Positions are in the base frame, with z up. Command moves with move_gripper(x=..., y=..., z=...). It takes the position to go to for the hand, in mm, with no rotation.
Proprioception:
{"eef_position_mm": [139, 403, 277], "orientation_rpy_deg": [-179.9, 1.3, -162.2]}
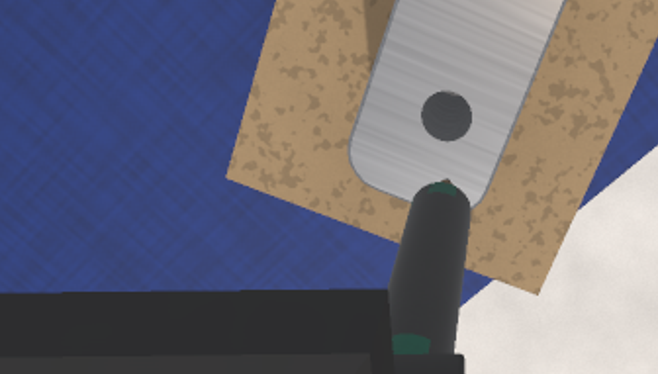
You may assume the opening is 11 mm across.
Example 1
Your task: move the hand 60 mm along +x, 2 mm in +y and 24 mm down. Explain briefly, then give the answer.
Now at [139, 403, 277]
Move by [60, 2, -24]
x: 139 + 60 = 199
y: 403 + 2 = 405
z: 277 - 24 = 253
=> move_gripper(x=199, y=405, z=253)
